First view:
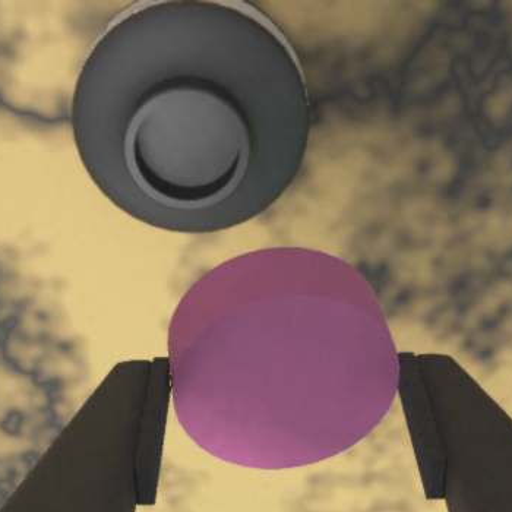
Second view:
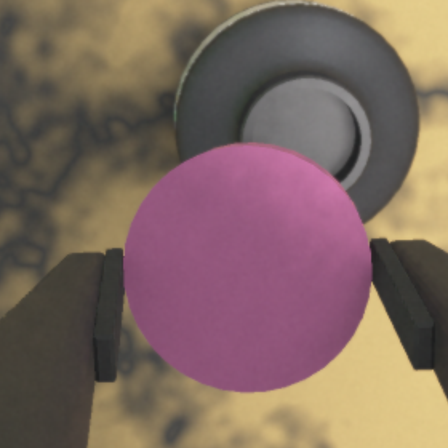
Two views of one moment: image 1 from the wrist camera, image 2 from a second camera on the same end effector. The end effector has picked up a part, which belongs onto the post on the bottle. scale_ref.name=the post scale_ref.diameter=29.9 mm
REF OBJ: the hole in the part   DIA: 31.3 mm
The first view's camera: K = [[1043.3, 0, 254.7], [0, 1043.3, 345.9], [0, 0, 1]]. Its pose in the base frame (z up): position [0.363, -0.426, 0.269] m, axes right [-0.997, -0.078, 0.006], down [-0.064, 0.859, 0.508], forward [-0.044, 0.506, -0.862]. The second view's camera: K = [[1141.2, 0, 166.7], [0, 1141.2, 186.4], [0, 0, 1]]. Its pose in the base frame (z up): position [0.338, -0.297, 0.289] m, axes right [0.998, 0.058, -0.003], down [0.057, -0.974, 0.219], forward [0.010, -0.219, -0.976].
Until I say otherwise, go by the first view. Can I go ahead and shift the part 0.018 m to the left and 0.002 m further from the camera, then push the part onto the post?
Not yet. Tilt the part's rear end 7 degrees to the left and 8 degrees nearer to the camera, pivoting on its leading end. Then make that move, and guide it straight on.
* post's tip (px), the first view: (186, 151)
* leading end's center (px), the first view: (275, 336)
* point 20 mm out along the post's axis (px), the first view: (182, 183)
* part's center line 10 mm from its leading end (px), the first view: (284, 377)
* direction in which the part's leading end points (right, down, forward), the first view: [-0.13, -0.62, 0.77]
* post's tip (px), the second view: (306, 142)
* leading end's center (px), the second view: (250, 257)
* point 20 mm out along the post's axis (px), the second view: (318, 159)
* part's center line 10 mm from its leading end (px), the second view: (246, 267)
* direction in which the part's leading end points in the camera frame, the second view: [0.13, -0.07, 0.99]
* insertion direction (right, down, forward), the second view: [0.00, -0.22, 0.98]
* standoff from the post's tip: 0.088 m
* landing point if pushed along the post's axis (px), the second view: (223, 148)
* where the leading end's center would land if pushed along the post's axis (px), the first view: (266, 147)

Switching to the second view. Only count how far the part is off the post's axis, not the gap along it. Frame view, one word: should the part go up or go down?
up

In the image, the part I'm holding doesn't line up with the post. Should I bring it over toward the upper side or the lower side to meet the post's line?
upper
